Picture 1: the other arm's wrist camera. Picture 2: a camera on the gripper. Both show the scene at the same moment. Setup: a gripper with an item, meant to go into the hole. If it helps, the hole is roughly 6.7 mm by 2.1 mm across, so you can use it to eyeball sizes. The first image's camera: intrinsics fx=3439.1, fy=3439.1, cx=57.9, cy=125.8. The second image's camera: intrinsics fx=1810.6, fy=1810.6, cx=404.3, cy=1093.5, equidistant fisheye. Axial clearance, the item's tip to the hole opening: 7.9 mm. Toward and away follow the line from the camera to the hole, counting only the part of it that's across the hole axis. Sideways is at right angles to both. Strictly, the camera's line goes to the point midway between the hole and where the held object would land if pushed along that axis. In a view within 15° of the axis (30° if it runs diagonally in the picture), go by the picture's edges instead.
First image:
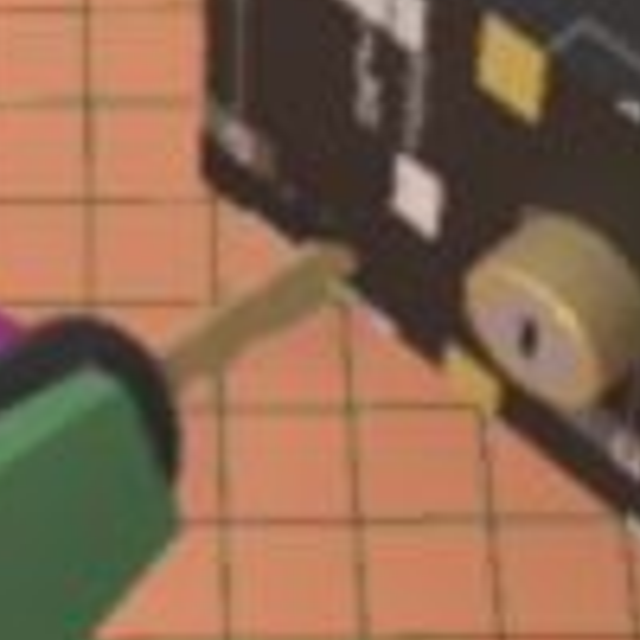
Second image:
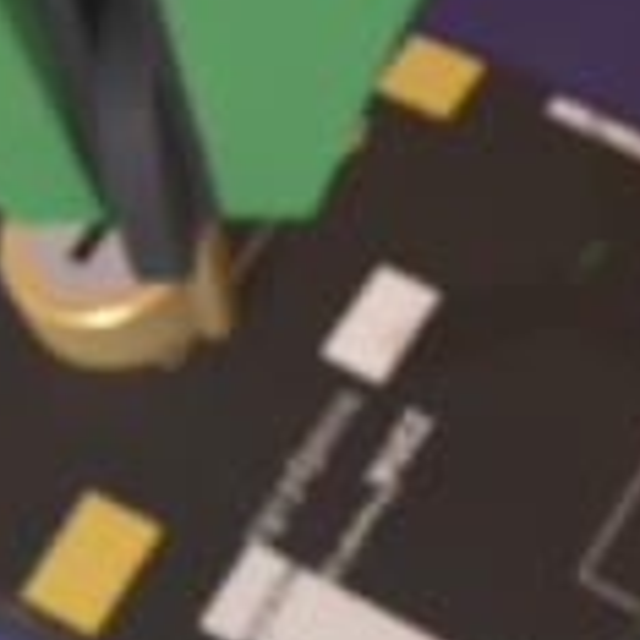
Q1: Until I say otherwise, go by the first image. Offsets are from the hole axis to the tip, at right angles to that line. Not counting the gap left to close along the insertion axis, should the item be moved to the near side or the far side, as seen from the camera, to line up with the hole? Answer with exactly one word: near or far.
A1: near
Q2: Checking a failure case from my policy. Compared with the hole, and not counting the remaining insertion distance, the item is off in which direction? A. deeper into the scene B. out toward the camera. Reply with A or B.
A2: A
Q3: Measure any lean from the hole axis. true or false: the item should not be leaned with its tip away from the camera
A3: false
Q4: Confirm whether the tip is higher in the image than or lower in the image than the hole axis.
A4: Higher
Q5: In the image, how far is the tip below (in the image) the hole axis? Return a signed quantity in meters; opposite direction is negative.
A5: -0.0177
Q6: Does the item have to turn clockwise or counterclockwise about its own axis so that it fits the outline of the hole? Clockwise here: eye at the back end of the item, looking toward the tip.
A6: Clockwise
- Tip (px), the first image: [348, 255]
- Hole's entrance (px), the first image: [528, 338]
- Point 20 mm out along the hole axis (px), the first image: [389, 460]
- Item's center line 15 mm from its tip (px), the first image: [231, 335]
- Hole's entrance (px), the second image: [97, 231]
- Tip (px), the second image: [219, 313]
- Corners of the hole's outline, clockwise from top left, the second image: [109, 196], [129, 205], [84, 267], [64, 258]
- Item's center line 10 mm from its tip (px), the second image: [206, 255]
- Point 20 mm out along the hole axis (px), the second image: [32, 104]
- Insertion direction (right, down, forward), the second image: [0.09, 0.05, 1.00]
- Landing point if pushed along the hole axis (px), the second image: [237, 357]
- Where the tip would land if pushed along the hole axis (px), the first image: [403, 209]
